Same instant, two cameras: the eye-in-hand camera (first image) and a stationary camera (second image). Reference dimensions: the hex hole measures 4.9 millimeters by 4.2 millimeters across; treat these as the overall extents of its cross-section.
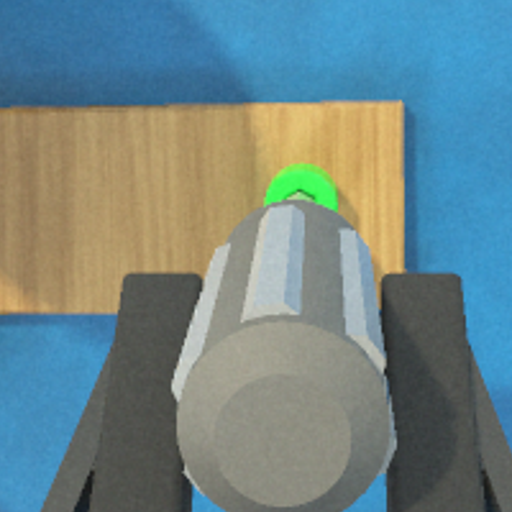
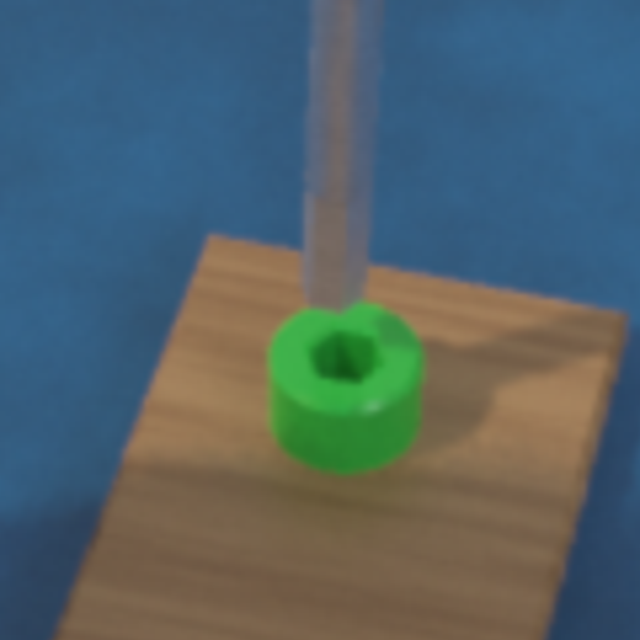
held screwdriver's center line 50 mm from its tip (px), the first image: (291, 318)
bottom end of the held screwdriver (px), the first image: (299, 207)
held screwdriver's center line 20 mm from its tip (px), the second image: (345, 58)

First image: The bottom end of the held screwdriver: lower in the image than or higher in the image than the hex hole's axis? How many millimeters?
higher, 1.0 mm

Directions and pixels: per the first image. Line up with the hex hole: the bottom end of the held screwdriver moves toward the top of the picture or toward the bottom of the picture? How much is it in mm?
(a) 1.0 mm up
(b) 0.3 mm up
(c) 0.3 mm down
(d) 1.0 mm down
d

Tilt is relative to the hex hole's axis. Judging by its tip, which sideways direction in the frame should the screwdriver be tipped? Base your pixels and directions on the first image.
Right

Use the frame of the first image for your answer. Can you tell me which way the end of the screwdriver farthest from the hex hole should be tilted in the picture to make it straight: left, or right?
Left
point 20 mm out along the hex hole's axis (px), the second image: (353, 128)
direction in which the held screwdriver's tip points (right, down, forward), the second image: [-0.09, 0.76, 0.64]
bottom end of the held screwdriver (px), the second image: (333, 294)
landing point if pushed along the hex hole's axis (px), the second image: (332, 349)
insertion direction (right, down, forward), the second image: [-0.08, 0.75, 0.66]
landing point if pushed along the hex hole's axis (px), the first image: (300, 199)
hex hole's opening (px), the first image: (300, 206)
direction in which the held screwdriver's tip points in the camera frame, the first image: [0.01, -0.12, 0.99]
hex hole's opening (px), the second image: (346, 352)
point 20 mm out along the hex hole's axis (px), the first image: (293, 239)
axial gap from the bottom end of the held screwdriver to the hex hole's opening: 5.1 mm

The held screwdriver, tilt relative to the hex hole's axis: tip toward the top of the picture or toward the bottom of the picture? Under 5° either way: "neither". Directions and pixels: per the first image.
neither

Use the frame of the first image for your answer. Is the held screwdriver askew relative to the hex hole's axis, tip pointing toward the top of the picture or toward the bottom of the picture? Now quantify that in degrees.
up, 0.7°

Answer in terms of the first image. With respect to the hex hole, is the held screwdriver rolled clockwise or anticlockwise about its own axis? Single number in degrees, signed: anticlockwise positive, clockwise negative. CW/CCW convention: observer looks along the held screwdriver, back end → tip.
-1.2
